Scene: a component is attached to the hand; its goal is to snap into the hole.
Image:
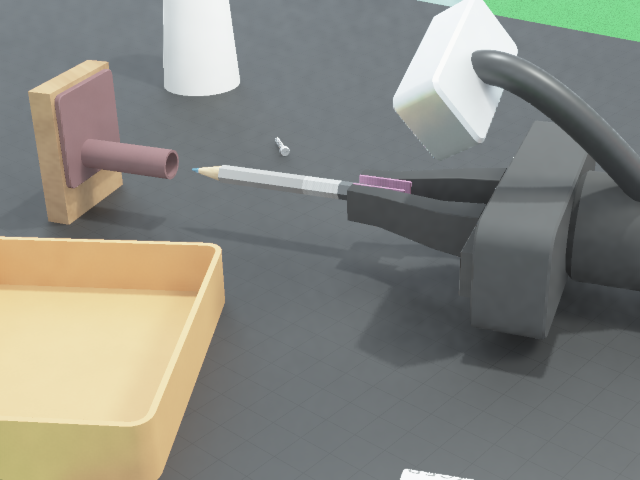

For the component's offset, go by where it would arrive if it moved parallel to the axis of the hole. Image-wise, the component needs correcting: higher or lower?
Higher
